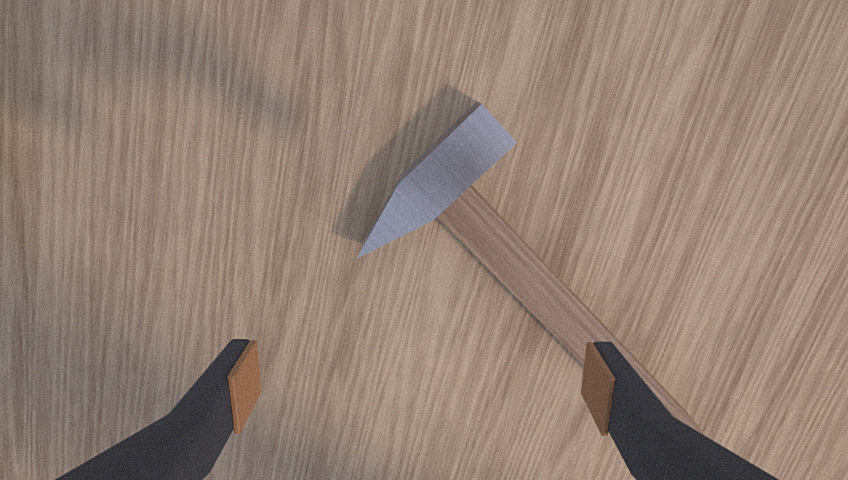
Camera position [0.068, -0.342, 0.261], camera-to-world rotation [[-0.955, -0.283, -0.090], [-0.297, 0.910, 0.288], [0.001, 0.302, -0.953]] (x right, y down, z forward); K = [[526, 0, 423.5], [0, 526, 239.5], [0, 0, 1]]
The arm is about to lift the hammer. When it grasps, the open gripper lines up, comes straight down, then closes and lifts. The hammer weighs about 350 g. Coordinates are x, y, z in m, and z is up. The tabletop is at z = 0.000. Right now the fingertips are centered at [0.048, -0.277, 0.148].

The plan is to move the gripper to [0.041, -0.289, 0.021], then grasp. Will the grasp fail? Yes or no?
No

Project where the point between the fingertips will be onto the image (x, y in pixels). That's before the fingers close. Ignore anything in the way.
[443, 204]

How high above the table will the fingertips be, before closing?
0.021 m
